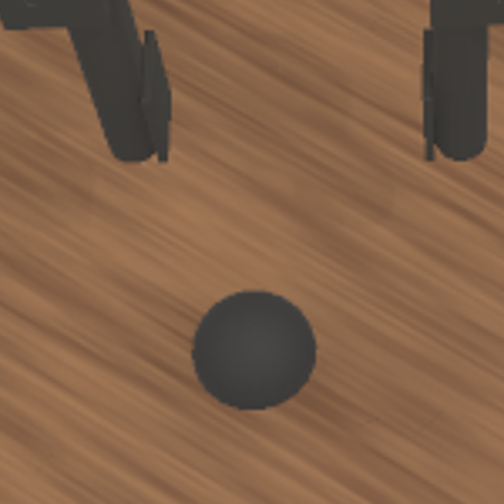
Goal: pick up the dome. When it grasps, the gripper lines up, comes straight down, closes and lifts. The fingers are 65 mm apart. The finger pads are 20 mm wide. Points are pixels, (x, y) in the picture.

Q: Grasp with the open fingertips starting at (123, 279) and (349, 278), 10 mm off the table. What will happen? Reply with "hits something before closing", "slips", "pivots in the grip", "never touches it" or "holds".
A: slips
